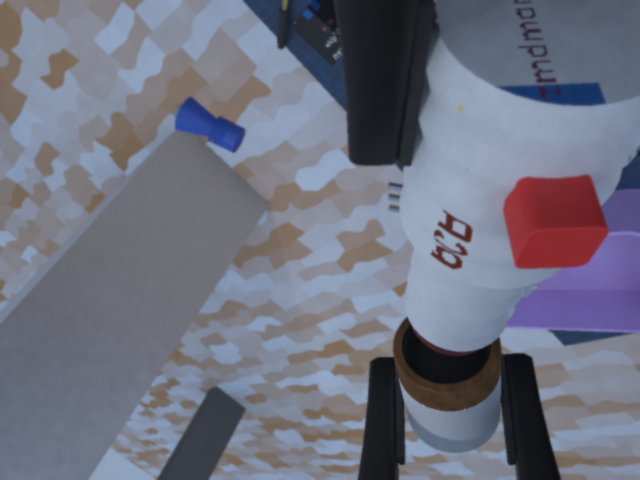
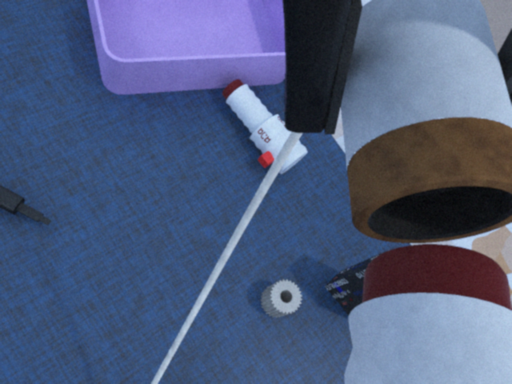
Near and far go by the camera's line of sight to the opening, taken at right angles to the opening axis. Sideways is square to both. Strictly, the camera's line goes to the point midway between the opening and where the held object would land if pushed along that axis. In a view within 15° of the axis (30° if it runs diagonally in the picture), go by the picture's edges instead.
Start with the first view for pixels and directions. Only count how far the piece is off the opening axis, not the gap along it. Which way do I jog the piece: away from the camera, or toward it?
toward
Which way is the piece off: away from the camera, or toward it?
away
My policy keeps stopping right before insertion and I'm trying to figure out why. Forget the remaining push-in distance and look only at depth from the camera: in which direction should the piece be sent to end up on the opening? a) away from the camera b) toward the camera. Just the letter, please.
b
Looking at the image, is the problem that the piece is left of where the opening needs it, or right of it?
It's right of it.
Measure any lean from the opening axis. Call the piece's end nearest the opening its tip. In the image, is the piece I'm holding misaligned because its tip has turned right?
No
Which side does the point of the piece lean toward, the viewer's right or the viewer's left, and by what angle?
The viewer's left, 11°
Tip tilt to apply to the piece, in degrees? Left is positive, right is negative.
-11°
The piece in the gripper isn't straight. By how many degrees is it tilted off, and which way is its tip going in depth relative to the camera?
10°, tip away from the camera
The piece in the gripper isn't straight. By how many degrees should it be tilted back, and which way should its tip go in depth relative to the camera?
10°, tip toward the camera
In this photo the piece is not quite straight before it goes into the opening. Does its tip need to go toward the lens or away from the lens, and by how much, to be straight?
Toward the lens, 10°
